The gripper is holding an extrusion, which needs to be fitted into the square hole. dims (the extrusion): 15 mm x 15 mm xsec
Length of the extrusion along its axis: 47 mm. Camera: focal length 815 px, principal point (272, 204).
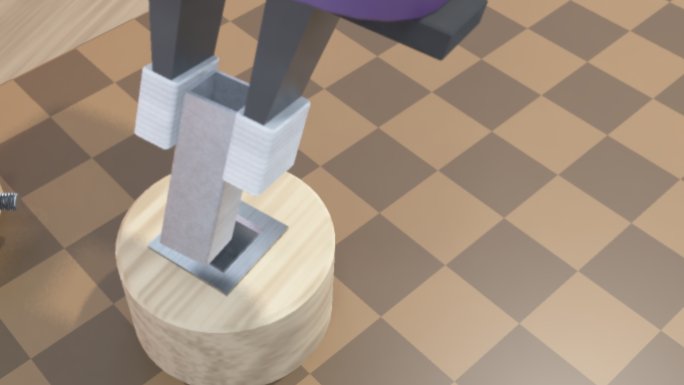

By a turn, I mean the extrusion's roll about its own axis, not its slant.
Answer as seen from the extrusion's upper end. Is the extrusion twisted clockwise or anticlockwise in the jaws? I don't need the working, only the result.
Anticlockwise
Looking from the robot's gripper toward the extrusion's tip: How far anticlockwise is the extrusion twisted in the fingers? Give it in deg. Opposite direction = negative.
3.5
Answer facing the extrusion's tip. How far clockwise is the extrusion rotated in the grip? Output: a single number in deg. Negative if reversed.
3.5
